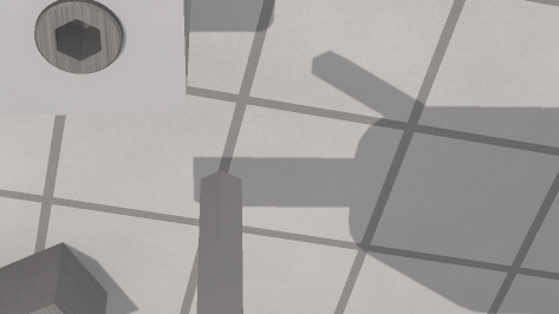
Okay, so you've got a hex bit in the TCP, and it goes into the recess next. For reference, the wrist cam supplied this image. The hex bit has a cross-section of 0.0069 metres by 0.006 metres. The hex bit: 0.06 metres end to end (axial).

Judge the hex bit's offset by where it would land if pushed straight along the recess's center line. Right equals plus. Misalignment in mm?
22.0 mm

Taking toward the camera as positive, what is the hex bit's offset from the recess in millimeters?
-16.6 mm
